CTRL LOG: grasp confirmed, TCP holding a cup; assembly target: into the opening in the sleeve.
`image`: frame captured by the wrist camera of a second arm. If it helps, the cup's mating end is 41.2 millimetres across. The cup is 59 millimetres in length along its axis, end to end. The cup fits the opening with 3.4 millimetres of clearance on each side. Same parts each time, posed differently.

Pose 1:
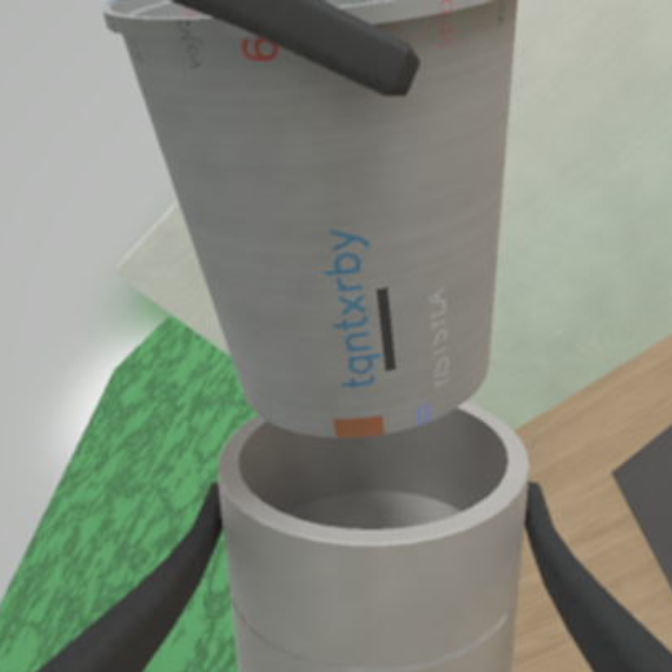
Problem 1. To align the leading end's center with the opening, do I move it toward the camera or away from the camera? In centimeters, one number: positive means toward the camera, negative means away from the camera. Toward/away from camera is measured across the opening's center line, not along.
-0.3

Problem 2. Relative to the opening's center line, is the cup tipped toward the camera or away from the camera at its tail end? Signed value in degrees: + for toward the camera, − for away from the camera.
+6

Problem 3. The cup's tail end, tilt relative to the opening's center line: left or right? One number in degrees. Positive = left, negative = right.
+5
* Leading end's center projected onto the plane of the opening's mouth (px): (366, 460)

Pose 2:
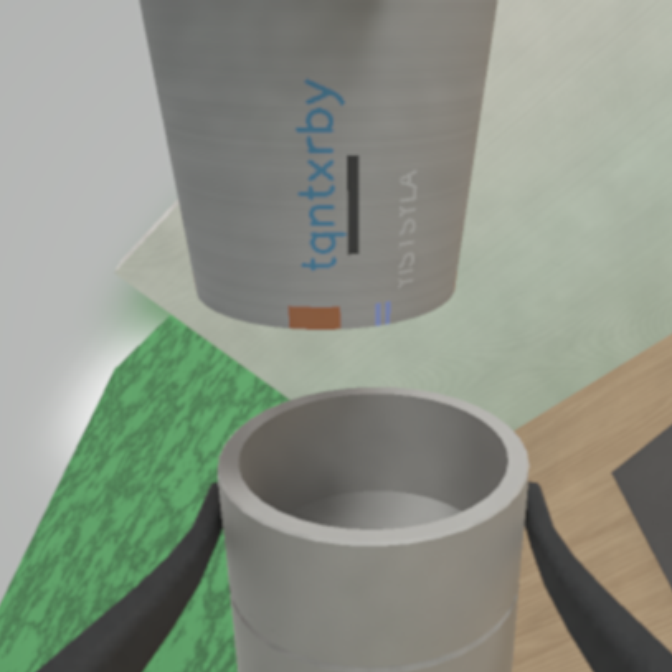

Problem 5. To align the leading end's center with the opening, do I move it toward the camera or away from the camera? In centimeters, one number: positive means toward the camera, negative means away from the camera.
-0.1

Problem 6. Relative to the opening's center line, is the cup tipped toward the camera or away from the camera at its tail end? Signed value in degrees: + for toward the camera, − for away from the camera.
-1

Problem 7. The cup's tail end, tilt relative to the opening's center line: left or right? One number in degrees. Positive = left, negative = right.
-1
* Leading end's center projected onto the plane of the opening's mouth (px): (332, 456)

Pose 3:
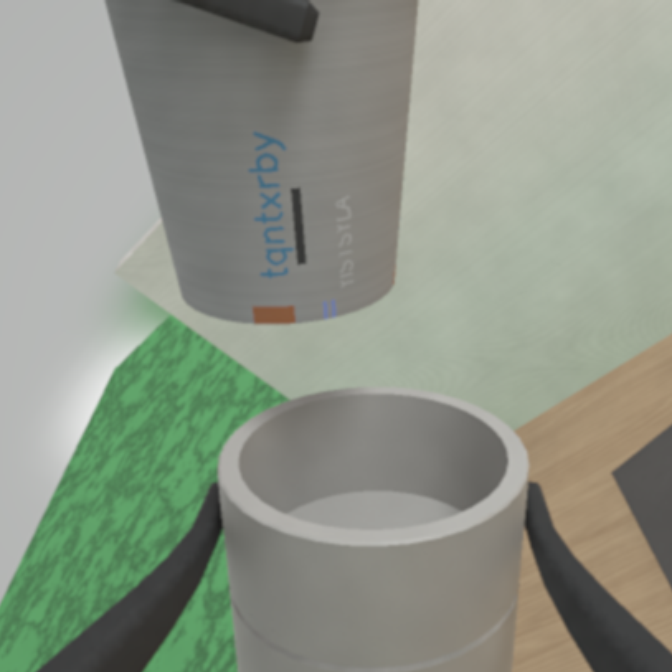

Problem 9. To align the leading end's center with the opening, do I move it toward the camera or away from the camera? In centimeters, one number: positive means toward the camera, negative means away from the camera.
+2.7

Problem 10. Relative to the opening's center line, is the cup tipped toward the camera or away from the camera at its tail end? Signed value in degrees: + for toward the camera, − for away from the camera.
+3

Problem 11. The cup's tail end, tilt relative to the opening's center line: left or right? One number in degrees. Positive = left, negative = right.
+1
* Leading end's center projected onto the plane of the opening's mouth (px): (294, 390)

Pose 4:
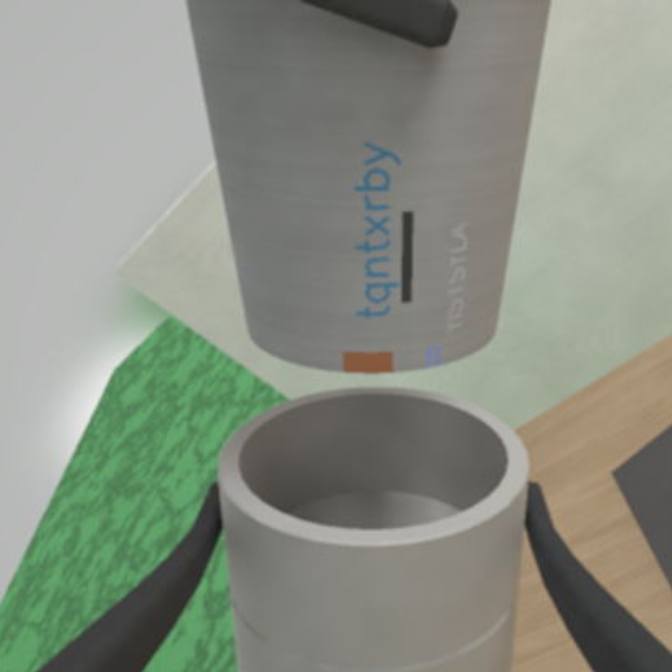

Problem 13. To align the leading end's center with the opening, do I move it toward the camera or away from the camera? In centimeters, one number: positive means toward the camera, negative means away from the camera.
0.0

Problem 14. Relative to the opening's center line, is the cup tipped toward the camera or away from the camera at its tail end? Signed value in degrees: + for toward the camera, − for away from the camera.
0

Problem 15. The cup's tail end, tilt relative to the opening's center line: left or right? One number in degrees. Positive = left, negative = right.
0
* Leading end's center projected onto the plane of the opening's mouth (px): (373, 452)
